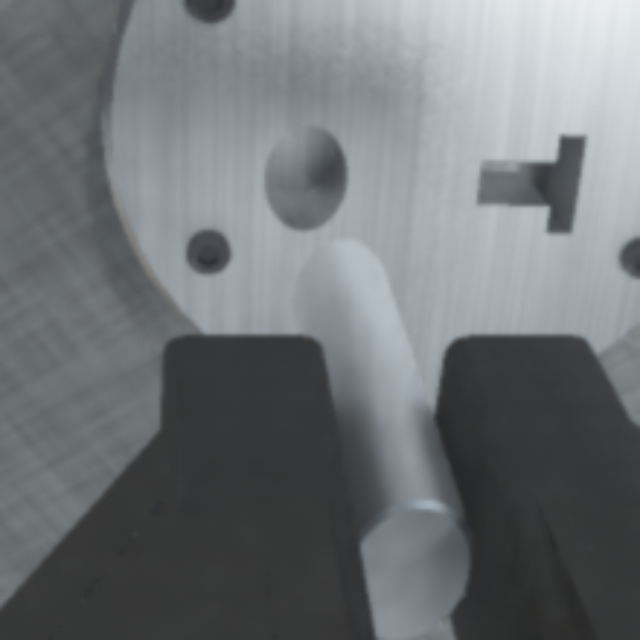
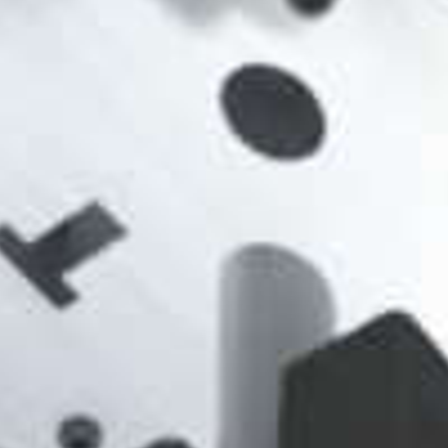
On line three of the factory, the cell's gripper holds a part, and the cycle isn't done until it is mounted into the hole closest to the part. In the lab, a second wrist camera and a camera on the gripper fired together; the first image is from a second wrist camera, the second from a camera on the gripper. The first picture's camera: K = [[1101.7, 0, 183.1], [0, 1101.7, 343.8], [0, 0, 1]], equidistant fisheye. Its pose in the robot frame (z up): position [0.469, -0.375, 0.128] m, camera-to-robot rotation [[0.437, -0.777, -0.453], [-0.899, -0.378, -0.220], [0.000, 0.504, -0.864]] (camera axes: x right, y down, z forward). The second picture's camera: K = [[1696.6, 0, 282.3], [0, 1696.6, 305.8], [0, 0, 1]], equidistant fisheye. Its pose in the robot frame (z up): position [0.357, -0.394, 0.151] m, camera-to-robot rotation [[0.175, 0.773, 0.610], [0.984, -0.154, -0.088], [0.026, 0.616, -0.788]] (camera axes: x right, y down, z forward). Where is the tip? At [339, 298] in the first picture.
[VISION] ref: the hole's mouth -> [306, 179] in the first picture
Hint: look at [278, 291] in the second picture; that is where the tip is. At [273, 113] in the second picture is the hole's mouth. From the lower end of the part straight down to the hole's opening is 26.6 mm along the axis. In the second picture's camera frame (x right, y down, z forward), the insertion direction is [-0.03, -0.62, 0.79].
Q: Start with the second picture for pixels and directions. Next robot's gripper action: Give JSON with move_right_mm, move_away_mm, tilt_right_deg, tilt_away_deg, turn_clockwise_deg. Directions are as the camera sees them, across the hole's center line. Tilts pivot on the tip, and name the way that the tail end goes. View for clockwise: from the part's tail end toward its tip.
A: {"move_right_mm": 0.2, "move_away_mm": 0.0, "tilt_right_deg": 0, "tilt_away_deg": 0, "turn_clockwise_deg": 0}
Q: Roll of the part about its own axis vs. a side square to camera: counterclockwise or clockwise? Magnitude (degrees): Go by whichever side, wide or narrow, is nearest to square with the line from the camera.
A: Counterclockwise, 35 degrees
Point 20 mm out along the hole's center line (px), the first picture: [328, 262]
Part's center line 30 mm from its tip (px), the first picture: [397, 531]
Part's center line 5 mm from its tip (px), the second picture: [279, 331]
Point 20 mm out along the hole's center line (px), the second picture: [278, 241]
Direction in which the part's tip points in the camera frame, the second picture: [-0.02, -0.61, 0.79]
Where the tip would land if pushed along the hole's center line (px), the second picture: [271, 113]
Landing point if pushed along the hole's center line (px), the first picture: [307, 180]
